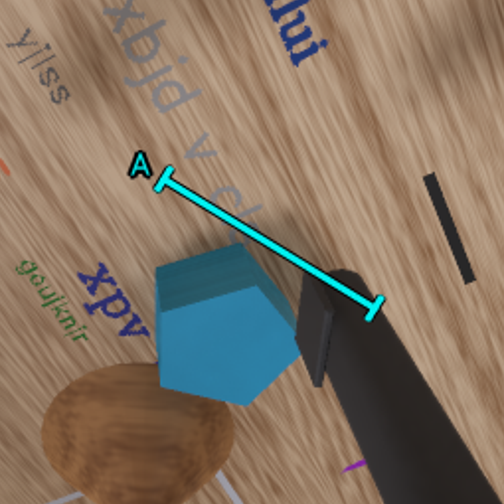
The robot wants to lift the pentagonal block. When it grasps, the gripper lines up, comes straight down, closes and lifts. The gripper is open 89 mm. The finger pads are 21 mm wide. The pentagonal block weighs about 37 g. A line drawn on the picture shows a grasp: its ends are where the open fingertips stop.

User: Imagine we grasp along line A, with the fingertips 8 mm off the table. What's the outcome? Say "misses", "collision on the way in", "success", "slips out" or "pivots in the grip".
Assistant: slips out
